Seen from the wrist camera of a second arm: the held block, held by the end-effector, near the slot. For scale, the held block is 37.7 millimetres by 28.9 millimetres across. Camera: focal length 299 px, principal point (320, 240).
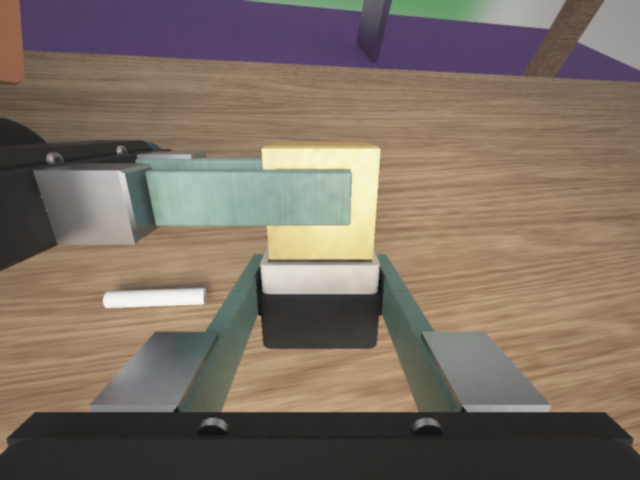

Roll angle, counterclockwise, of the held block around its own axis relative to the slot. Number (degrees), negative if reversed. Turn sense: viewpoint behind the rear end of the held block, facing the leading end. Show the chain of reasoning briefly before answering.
Across its leading end, its midline runs from (276, 246) to (364, 246)
Matched to the slot, that would run from (276, 246) to (364, 246)
So it's rolled about 0°
Answer: 0
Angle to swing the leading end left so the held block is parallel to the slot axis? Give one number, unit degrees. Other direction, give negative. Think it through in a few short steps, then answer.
Leading end at (320, 246)
30 mm back along its center line: (320, 172)
If it were straight, that would be at (320, 172)
The difference has a component of 0.0 px left
At about 2.66 px/mm, that's 0.0 / 2.66 = 0.0 mm
Its rear end leans asin(0.0 / 30) = 0° that way
Answer: 0
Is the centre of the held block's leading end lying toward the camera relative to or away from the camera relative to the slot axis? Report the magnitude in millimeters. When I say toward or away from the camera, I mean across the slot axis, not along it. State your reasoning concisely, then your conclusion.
Leading end at (320, 246), slot at (319, 247)
Gap along the axis ≈ 1.7 mm
Pushed straight in, it lands at (320, 250)
Its miss has a component of 3.0 px toward the camera
Scale that way ≈ 0.91 px/mm
Offset = 3.0 / 0.91 = 3.3 mm
Answer: toward, 3.3 mm
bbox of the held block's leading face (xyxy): [271, 235, 369, 260]
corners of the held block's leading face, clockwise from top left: (280, 235), (360, 235), (369, 260), (271, 260)
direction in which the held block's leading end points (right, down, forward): [0.00, 0.94, 0.35]
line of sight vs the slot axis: 68°
